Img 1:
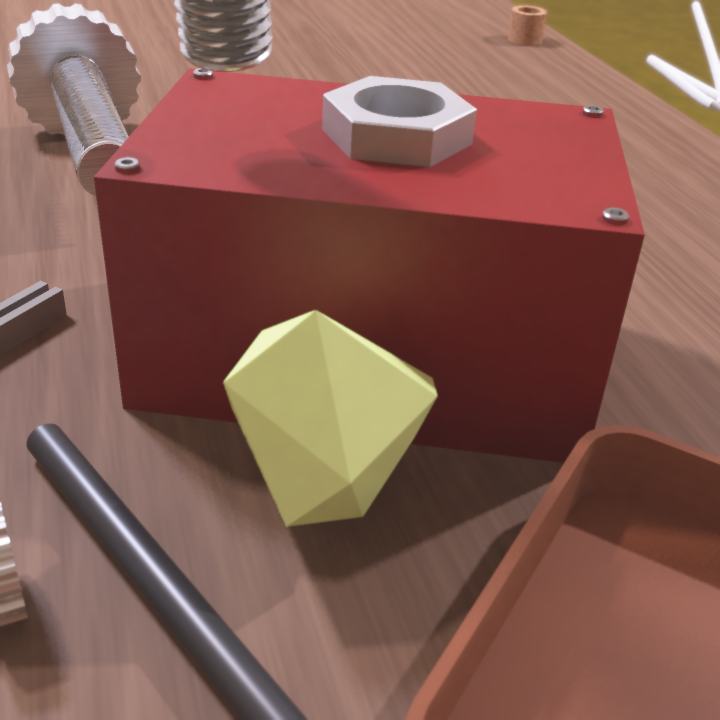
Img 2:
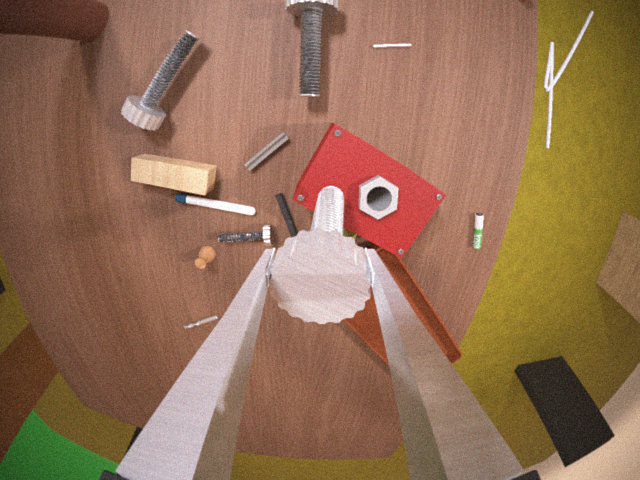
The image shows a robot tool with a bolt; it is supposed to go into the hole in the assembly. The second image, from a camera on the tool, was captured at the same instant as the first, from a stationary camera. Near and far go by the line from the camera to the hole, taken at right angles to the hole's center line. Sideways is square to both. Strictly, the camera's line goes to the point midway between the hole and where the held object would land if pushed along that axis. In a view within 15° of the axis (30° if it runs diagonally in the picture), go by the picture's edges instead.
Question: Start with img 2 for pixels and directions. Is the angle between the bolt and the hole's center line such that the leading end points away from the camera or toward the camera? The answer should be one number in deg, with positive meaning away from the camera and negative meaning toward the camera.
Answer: -5

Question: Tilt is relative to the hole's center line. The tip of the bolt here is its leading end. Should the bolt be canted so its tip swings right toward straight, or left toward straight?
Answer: Left

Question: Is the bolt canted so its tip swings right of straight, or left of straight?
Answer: Right

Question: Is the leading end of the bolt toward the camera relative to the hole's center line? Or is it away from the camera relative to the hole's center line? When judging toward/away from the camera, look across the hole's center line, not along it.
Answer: Toward

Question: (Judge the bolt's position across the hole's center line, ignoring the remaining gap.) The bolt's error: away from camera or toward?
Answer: Toward the camera.

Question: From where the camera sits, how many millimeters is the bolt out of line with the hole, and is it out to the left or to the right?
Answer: 35 mm, to the left

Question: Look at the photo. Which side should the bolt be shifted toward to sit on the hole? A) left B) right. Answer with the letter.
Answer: B
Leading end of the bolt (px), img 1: (227,51)
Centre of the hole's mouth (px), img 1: (399,100)
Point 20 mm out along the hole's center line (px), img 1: (406,12)
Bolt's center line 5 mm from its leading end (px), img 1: (225,29)
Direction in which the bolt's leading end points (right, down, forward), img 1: [-0.02, 0.71, 0.71]
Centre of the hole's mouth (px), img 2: (379,198)
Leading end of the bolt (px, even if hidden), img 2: (331,197)
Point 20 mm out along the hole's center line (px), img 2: (384,206)
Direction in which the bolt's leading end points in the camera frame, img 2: [0.09, -0.54, 0.83]
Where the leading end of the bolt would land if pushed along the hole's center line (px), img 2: (330,193)
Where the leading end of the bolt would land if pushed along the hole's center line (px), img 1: (229,108)

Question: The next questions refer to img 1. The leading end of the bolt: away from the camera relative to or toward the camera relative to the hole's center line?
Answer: Toward

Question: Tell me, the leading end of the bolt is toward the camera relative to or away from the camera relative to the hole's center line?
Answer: Toward
